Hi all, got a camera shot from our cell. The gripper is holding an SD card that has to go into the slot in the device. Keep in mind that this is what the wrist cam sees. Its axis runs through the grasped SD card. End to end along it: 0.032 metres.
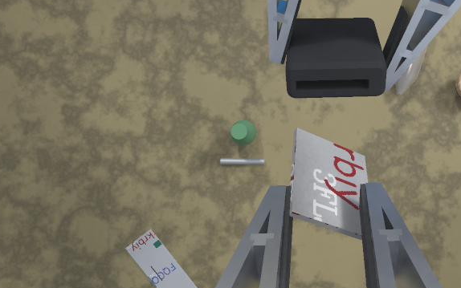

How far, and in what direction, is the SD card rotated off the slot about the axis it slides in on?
30.4 degrees clockwise
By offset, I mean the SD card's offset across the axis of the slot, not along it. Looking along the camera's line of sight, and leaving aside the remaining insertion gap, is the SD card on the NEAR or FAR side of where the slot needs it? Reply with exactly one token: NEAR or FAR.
FAR
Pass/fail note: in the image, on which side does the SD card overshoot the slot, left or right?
Left
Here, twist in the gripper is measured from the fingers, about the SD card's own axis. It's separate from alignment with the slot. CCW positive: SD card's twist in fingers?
-30.4°
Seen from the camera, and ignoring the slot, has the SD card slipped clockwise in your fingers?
Yes
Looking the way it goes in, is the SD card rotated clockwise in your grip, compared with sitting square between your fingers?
Yes
